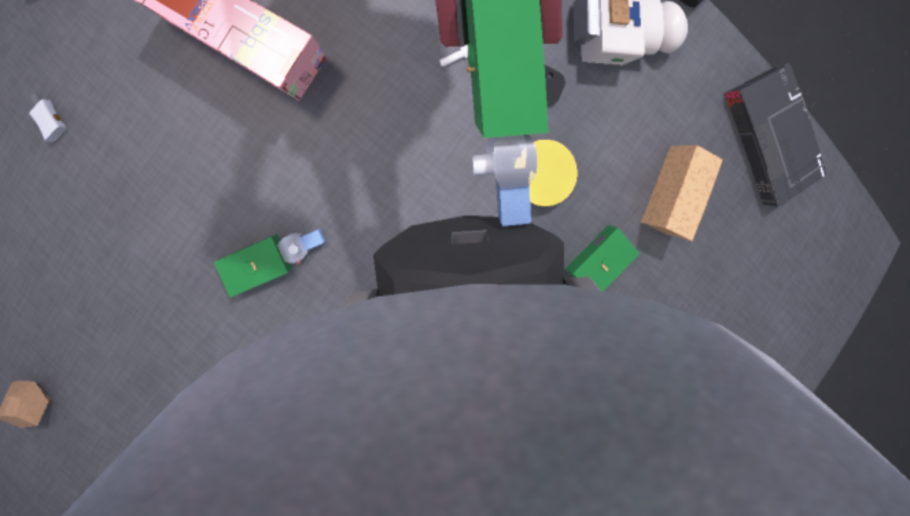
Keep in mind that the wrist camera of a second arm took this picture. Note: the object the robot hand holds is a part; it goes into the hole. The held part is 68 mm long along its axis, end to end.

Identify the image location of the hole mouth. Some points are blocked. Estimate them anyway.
(469, 236)
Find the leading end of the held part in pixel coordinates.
(514, 220)
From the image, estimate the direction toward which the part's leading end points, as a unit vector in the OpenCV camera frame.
[0.10, 0.95, 0.28]
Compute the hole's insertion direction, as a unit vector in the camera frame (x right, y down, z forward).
[0.09, 0.96, 0.25]
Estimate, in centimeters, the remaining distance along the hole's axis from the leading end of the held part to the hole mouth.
0.20 cm
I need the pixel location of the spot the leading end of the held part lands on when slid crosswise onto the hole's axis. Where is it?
(469, 230)
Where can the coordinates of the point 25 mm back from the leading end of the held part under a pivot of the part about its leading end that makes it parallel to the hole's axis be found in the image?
(510, 135)
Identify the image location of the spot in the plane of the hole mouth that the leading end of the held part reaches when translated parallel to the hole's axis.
(514, 226)
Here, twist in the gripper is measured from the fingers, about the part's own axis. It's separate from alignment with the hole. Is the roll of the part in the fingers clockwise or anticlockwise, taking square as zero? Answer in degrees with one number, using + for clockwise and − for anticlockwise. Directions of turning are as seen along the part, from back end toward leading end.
-19
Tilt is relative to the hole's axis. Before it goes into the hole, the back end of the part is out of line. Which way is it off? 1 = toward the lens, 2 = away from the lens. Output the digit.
1
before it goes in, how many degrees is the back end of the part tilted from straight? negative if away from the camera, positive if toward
+2°
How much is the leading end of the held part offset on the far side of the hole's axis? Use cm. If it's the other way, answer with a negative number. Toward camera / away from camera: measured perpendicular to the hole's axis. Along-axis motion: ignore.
0.71
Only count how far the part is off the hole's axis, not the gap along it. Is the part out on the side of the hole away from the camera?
Yes
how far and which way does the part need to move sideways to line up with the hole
13.0 mm left
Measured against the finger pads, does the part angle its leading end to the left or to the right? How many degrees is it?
Right, 2°
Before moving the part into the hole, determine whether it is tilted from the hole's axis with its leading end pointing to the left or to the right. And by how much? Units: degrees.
0°
